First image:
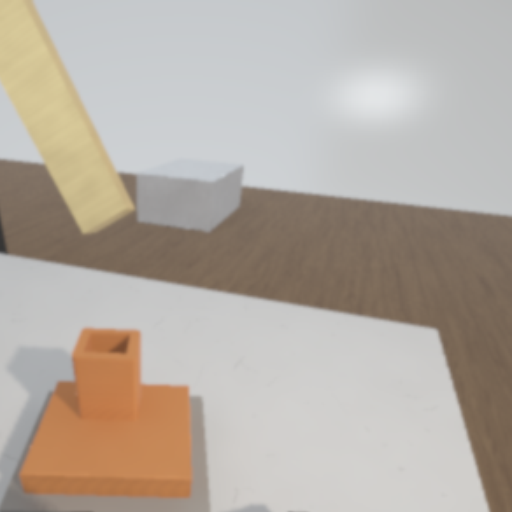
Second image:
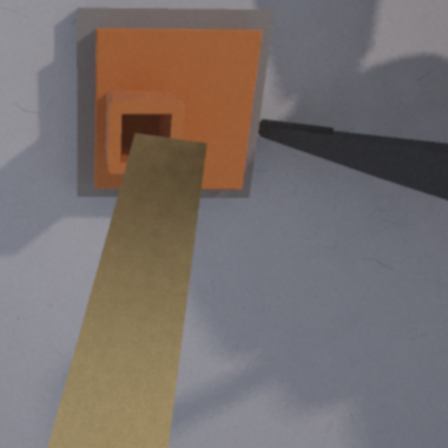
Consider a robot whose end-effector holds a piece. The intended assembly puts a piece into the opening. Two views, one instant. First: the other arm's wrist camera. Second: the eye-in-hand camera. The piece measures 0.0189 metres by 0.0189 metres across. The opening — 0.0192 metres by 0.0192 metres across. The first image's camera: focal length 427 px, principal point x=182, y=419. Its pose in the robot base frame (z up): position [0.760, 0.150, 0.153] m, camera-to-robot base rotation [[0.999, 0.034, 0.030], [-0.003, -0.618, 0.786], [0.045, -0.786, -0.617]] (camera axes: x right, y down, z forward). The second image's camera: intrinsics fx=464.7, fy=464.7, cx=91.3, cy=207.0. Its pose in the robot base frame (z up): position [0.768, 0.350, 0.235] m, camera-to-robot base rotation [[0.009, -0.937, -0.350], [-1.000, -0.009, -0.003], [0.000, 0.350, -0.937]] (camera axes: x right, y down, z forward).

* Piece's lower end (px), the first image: x=110, y=221
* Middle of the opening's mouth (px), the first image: x=107, y=342
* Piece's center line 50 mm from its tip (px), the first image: x=37, y=79
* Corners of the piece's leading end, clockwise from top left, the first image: x=83, y=233, x=126, y=208, x=135, y=209, x=95, y=232
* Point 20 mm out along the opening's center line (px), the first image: x=104, y=301
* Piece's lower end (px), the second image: x=167, y=163
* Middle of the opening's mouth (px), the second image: x=145, y=138
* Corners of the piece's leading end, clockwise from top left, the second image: x=135, y=133, x=207, y=142, x=197, y=191, x=132, y=181
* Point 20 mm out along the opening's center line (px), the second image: x=151, y=150
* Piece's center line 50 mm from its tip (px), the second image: x=134, y=327
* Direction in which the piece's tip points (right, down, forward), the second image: [0.24, -0.75, 0.62]
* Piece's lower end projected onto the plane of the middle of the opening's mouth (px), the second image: x=146, y=127
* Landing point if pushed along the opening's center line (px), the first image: x=116, y=343

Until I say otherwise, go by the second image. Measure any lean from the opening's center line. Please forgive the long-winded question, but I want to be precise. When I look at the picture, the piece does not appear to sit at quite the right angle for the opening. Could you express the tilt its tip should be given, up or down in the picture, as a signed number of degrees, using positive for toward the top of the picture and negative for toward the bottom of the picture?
-29°

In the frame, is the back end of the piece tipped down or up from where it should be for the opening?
down

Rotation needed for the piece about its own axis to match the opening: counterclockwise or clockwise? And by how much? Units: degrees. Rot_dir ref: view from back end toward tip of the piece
Counterclockwise, 1°

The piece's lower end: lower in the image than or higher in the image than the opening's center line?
Higher

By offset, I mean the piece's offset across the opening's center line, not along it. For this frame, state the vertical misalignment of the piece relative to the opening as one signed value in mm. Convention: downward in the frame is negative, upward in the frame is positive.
+4 mm

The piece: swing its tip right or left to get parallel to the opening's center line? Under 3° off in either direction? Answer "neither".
Left

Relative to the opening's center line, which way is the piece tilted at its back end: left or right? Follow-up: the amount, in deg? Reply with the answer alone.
Left, 14°

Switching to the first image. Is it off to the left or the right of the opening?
right

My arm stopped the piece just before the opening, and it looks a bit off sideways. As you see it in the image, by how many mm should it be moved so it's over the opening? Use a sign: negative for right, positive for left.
+4 mm
